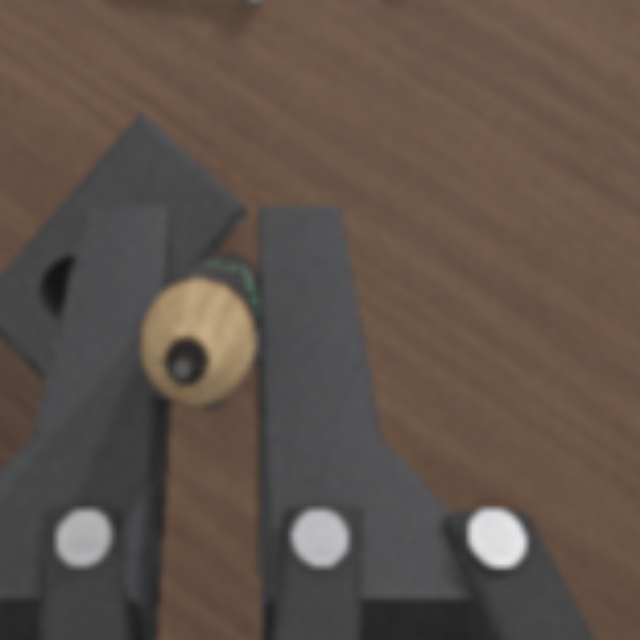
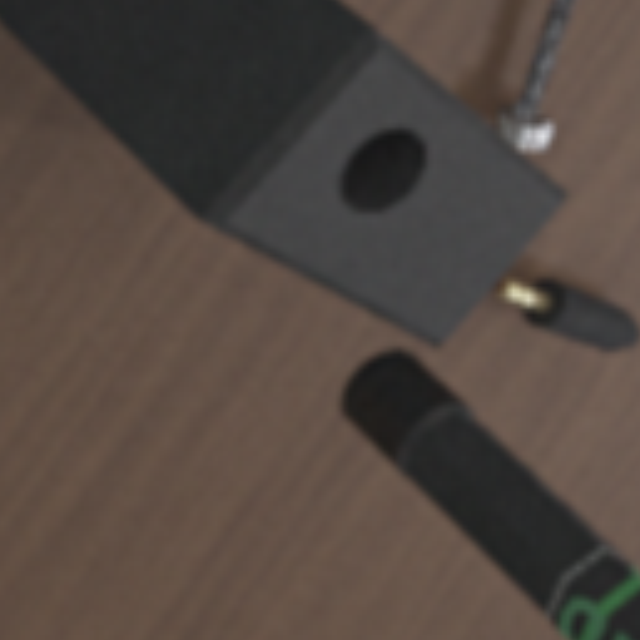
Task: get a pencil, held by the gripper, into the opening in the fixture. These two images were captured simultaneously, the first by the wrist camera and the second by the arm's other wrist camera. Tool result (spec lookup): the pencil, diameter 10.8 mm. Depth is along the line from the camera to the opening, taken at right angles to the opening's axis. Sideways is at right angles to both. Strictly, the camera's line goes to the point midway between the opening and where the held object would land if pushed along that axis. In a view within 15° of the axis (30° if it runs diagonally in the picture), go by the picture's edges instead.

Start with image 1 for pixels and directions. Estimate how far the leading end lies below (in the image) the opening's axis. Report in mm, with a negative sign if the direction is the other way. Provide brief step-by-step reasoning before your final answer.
Leading end at x=228, y=286, opening at x=71, y=289
Gap along the axis ≈ 3.4 mm
Pushed straight in, it lands at x=228, y=285
Its miss has a component of 3.8 px up in the image
Scale that way ≈ 6.05 px/mm
Offset = 3.8 / 6.05 = 0.6 mm
Final answer: -0.6

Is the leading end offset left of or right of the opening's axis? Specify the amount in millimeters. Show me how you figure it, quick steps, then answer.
Leading end at x=228, y=286, opening at x=71, y=289
Gap along the axis ≈ 3.4 mm
Pushed straight in, it lands at x=228, y=285
Its miss has a component of 157.7 px right
Scale that way ≈ 5.57 px/mm
Offset = 157.7 / 5.57 = 28.3 mm
Final answer: 28.3 mm right

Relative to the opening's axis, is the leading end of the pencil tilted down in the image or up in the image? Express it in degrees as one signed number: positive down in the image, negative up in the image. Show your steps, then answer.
Leading end at x=228, y=286
50 mm back along its center line: x=220, y=300
If it were straight, that would be at x=222, y=300
The difference has a component of 0.3 px down in the image
At about 8.01 px/mm, that's 0.3 / 8.01 = 0.0 mm
Its tail end leans asin(0.0 / 50) = 0° that way
Final answer: 0

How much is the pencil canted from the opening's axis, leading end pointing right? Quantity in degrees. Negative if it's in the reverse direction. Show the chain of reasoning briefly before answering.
Leading end at x=228, y=286
50 mm back along its center line: x=220, y=300
If it were straight, that would be at x=222, y=300
The difference has a component of 2.5 px left
At about 7.35 px/mm, that's 2.5 / 7.35 = 0.3 mm
Its tail end leans asin(0.3 / 50) = 0° that way
Final answer: 0

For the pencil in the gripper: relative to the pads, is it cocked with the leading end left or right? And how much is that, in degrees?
0°

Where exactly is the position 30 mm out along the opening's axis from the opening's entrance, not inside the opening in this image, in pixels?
x=43, y=297

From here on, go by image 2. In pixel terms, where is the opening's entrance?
x=384, y=171

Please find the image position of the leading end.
x=375, y=381

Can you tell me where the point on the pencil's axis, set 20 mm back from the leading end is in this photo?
x=475, y=478

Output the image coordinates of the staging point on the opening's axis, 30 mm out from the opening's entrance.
x=552, y=316

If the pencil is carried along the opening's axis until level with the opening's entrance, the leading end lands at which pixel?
x=359, y=365

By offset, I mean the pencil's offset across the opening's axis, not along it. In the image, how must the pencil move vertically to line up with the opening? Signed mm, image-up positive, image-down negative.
+18.1 mm

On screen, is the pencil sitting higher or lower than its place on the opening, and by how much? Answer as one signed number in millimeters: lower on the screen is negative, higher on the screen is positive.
-18.1 mm
